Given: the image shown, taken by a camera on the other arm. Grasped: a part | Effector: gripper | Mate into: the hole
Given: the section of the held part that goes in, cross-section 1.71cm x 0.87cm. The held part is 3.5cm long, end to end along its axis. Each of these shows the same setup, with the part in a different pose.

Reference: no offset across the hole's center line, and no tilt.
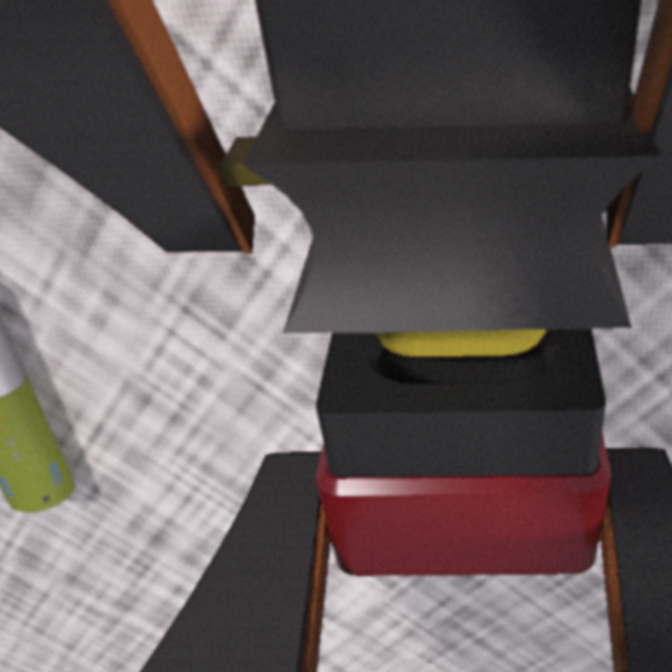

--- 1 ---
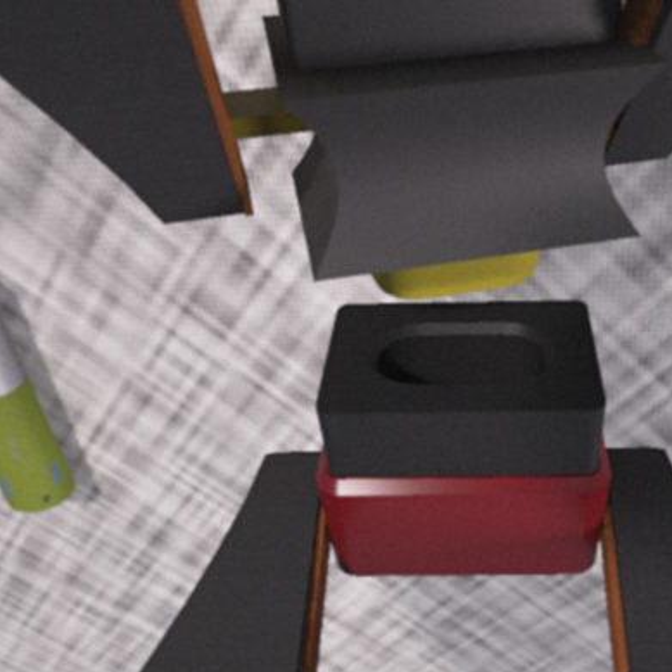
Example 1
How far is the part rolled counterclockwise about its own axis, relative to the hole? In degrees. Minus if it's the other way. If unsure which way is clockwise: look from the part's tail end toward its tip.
14
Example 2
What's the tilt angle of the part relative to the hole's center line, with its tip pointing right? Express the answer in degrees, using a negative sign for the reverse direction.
0
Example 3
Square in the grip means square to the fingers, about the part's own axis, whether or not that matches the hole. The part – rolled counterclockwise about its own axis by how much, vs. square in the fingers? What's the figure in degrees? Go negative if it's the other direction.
0
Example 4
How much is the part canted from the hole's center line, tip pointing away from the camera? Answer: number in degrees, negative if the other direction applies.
0
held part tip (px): (455, 272)
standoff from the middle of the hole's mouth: 5.5 mm

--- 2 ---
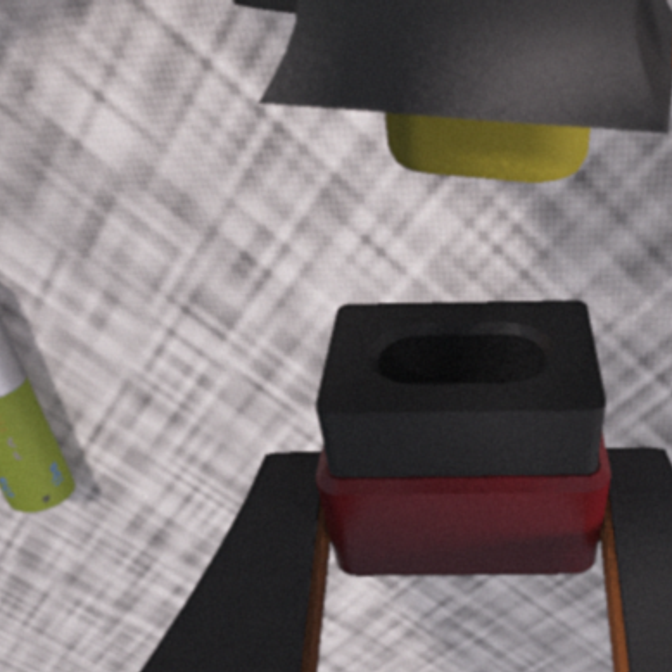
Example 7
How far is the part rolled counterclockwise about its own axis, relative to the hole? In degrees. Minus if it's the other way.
-13
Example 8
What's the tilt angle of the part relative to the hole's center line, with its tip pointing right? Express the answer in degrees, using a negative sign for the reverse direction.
0
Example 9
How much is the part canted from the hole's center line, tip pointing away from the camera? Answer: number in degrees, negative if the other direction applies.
2
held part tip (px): (486, 156)
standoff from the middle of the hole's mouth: 18.5 mm

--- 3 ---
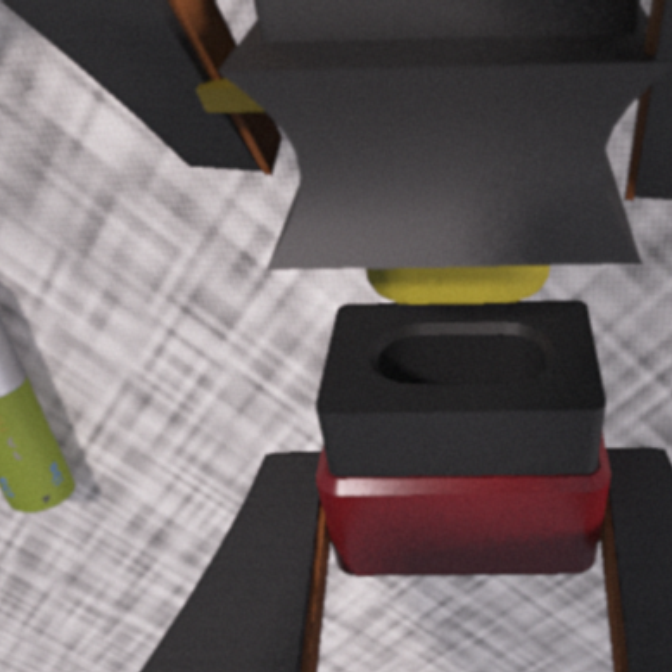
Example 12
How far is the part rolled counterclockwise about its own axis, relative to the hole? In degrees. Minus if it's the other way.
0
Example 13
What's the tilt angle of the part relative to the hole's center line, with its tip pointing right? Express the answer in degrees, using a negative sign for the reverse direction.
0
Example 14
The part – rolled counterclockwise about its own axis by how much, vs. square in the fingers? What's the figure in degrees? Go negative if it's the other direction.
12
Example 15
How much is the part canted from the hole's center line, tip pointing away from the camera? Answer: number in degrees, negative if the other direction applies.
0
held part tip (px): (458, 279)
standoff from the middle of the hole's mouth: 8.1 mm

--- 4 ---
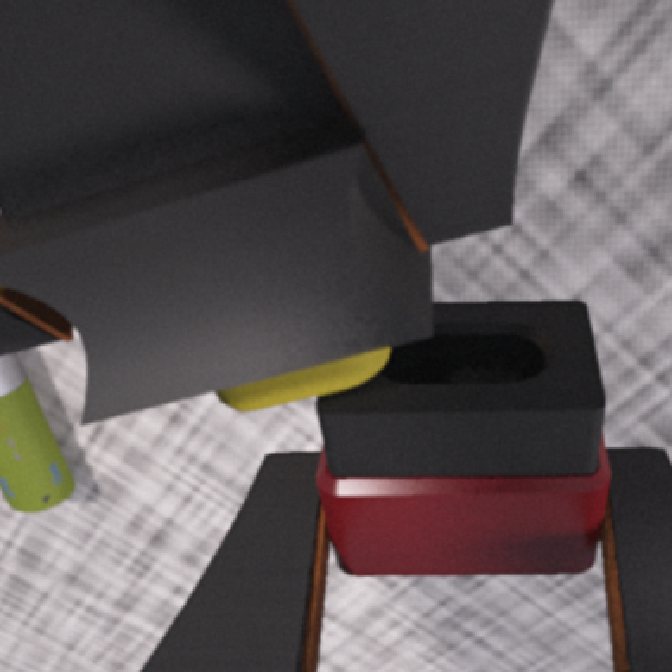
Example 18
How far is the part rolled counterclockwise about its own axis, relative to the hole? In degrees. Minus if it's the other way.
2
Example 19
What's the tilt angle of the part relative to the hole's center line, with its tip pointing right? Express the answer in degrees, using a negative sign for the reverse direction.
14
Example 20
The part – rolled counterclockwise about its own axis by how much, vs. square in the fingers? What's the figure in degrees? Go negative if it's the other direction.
2
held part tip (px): (306, 372)
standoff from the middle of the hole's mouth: 3.3 mm

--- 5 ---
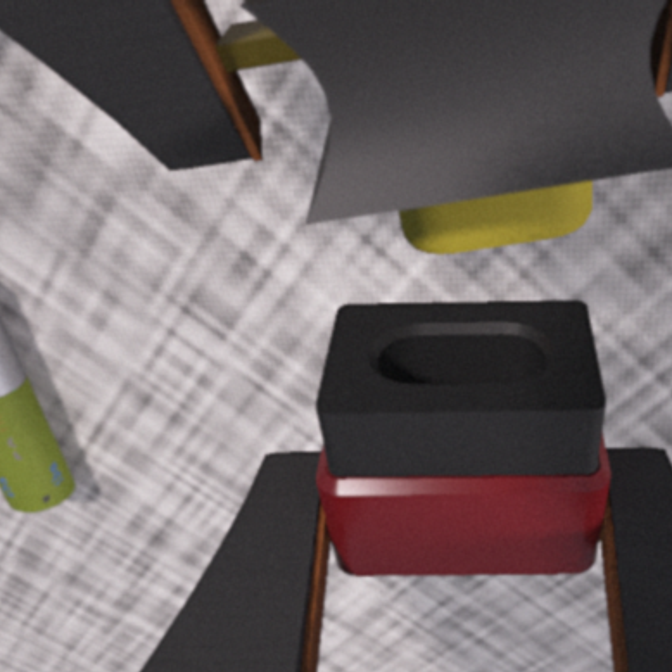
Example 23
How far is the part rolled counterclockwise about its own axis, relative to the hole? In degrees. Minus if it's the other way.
3
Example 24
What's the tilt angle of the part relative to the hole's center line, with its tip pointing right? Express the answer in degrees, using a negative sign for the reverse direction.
6
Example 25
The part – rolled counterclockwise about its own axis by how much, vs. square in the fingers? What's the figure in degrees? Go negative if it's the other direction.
0
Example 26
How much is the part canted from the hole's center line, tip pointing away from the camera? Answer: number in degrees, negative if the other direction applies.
-1
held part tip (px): (497, 225)
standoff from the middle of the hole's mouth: 12.9 mm
